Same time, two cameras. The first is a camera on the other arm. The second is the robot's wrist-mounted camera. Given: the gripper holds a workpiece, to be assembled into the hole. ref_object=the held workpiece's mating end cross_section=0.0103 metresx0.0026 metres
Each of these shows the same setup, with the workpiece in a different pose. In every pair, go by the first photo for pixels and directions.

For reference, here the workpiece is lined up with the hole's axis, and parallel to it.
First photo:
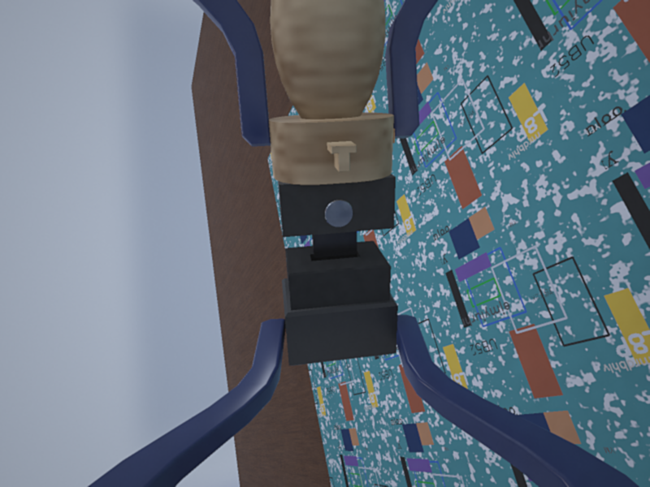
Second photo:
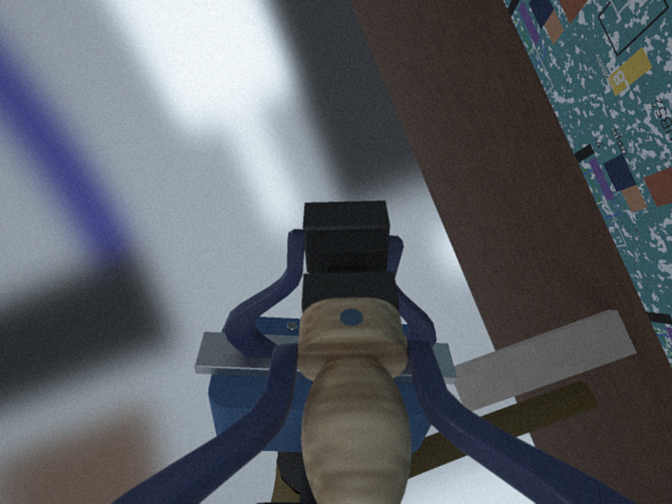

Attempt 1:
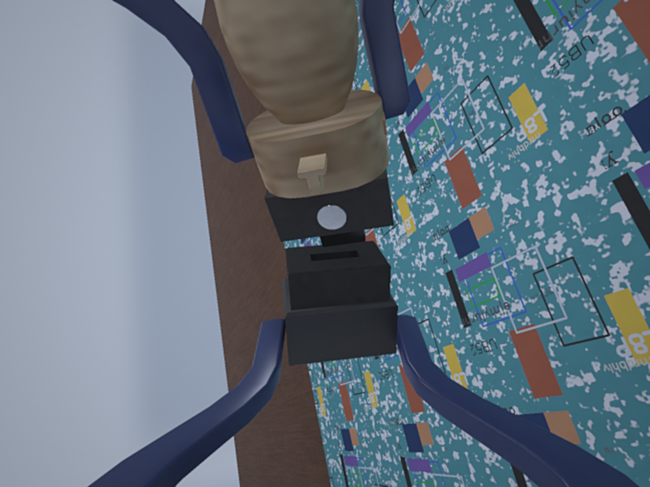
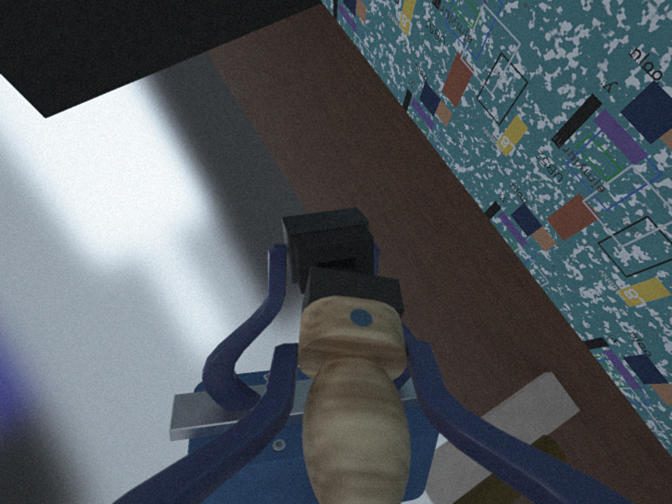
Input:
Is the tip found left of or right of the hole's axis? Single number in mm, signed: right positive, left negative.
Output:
2

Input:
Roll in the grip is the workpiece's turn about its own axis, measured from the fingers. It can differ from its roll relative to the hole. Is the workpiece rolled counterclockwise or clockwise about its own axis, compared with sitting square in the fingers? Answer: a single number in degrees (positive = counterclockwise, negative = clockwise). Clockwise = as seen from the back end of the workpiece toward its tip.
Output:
-13

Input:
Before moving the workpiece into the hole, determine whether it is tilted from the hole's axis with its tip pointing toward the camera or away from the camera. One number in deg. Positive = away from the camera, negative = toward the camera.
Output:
17

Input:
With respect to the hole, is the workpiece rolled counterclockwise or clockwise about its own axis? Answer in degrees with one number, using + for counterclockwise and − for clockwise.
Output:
-13
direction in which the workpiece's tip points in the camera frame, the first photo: [0.22, 0.76, 0.61]
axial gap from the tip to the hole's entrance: 4 mm

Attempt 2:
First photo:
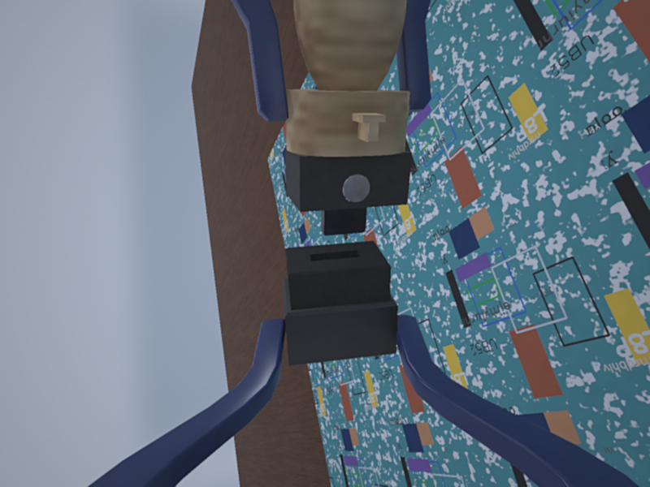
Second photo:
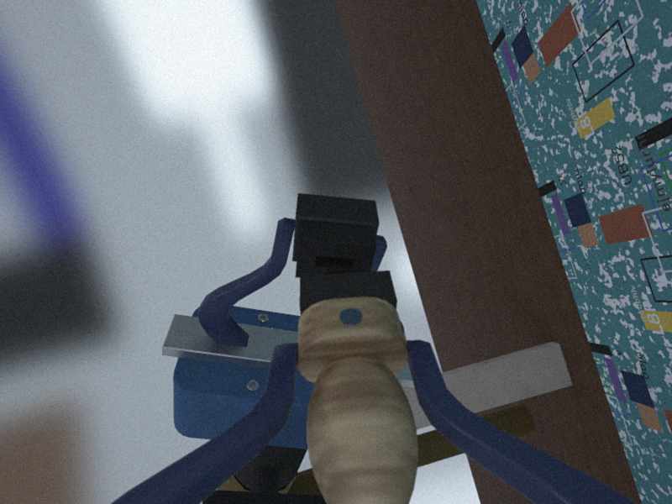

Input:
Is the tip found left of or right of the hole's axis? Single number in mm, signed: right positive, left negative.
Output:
2

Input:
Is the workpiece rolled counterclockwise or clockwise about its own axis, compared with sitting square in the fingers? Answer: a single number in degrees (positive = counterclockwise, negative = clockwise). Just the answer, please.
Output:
0

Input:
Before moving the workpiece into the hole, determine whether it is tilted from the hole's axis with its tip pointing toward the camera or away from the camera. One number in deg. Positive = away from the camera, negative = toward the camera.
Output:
0

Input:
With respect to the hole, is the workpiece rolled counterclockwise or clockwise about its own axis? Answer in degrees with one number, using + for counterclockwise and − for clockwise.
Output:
8
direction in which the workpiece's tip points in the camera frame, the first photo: [-0.01, 0.93, 0.37]
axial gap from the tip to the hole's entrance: 6 mm

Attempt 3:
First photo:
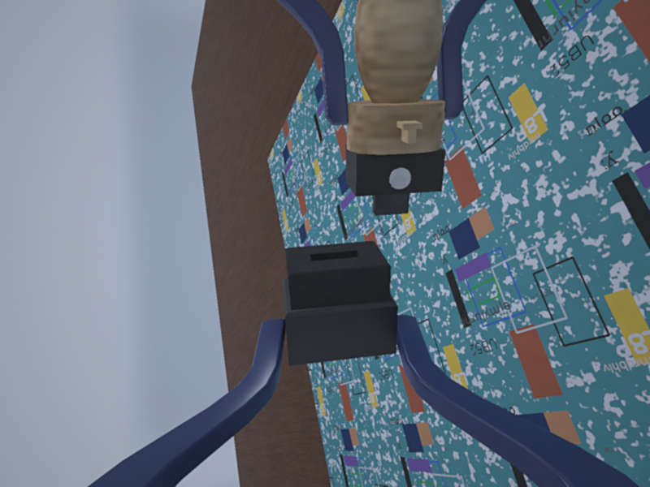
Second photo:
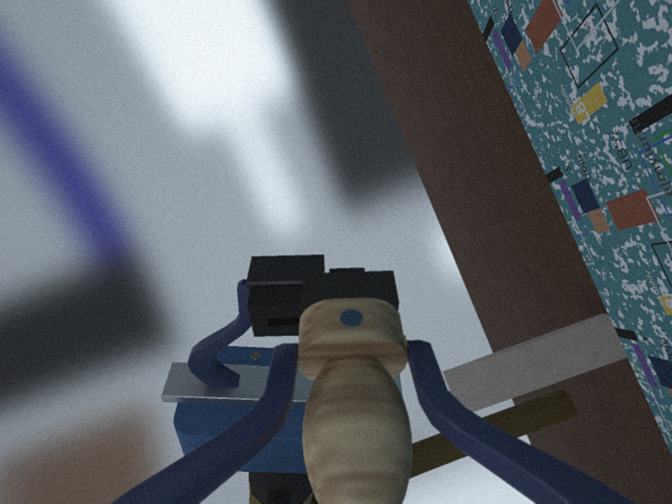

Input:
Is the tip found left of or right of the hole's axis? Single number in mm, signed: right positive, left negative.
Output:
15

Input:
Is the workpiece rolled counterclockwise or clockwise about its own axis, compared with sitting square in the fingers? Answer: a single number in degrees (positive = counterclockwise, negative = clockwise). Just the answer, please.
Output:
0

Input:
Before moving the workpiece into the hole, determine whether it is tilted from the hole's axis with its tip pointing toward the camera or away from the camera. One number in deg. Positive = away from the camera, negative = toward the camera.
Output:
1

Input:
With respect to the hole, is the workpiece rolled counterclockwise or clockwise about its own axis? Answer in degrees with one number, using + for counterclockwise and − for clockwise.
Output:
0
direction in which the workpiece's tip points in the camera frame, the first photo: [0.02, 0.92, 0.40]
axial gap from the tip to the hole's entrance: 1 mm
